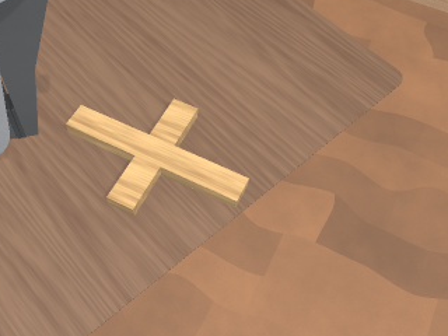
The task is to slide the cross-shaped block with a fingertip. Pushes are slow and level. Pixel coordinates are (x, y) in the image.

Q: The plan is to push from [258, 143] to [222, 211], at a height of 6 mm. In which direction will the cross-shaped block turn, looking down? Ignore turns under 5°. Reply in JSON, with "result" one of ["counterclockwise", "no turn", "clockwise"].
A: {"result": "clockwise"}
